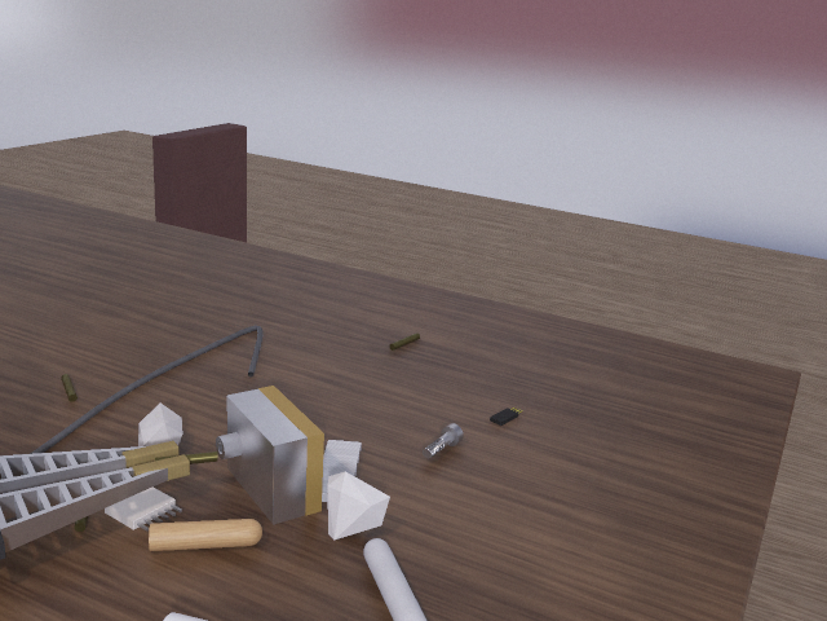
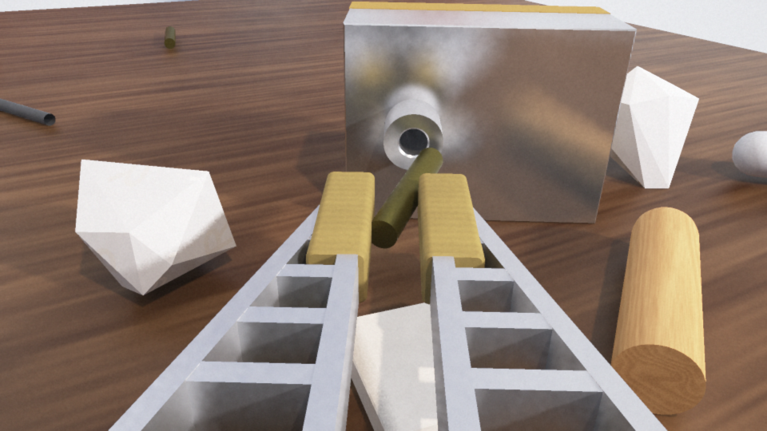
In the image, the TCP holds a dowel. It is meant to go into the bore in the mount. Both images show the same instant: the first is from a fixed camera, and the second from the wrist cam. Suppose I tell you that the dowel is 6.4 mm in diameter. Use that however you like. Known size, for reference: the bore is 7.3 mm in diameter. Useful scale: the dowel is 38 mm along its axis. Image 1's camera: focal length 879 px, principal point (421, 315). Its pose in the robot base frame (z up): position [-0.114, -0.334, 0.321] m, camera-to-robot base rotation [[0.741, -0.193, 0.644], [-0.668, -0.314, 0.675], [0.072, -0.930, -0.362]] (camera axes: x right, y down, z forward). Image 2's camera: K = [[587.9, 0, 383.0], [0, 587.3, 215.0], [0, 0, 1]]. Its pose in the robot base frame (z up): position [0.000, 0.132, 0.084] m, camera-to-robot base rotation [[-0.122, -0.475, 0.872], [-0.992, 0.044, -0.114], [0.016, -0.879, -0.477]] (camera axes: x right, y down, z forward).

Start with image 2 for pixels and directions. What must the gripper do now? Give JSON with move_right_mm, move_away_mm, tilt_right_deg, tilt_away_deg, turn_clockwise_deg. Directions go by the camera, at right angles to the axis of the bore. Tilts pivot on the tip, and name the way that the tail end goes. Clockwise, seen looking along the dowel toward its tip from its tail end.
{"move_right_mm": -4.0, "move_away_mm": -3.4, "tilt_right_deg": 17, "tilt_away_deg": 1, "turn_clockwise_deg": 0}
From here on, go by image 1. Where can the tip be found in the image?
(217, 456)
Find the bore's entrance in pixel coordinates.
(220, 448)
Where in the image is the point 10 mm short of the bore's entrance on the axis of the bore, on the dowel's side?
(205, 451)
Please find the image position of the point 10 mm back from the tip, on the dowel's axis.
(201, 458)
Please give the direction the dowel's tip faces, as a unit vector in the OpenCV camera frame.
[0.96, -0.06, 0.28]
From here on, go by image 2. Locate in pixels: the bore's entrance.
(413, 142)
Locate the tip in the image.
(430, 159)
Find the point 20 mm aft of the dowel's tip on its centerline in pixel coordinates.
(407, 194)
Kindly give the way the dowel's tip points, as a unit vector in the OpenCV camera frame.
[0.32, -0.47, 0.82]
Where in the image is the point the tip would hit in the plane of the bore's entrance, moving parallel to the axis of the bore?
(430, 154)
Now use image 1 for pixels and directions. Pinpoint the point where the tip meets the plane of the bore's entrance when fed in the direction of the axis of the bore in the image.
(222, 455)
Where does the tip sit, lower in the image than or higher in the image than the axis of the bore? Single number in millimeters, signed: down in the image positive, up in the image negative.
5
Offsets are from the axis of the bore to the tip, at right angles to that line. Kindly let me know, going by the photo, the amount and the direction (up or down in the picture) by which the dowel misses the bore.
Down, 5 mm
